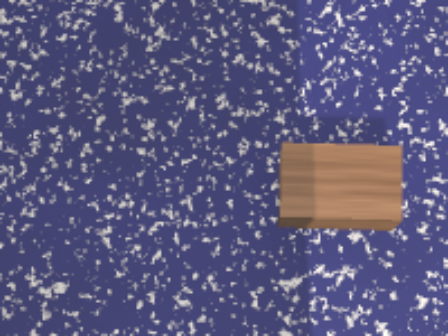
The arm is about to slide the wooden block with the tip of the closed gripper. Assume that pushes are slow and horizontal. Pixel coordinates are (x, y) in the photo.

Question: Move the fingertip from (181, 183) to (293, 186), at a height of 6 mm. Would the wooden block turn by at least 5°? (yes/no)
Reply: no
